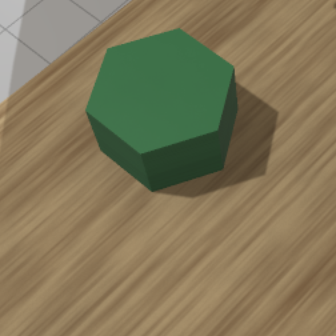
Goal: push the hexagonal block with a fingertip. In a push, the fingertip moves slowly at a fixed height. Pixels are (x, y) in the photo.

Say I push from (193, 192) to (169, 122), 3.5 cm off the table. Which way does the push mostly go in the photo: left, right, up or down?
up

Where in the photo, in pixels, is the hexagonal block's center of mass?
(165, 109)

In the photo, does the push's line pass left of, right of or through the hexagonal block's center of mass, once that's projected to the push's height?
Through it

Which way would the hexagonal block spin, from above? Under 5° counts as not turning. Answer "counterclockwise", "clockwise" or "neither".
neither
